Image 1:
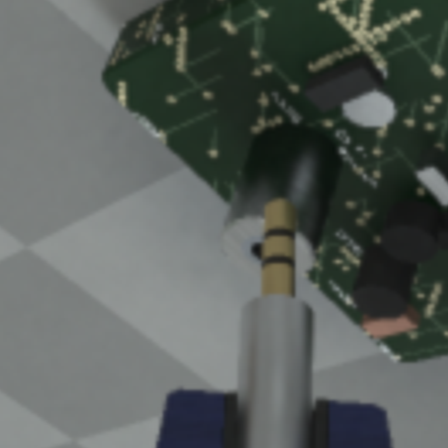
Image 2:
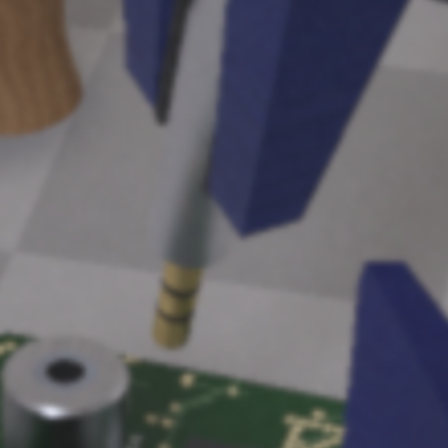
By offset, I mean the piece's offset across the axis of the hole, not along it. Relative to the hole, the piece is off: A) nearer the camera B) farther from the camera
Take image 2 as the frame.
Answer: B
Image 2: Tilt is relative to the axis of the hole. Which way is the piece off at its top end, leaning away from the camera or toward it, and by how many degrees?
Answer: Toward the camera, 11°
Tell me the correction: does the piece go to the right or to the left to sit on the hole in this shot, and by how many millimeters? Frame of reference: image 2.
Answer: To the left, 9.4 millimeters
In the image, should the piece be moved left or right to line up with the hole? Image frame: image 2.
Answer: Left
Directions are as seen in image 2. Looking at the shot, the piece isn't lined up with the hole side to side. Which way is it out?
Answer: Right
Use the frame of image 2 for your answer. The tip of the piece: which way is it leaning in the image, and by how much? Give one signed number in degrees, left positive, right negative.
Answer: 6°
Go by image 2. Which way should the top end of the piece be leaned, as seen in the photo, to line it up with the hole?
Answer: Left
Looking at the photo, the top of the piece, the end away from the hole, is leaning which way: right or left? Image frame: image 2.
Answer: right
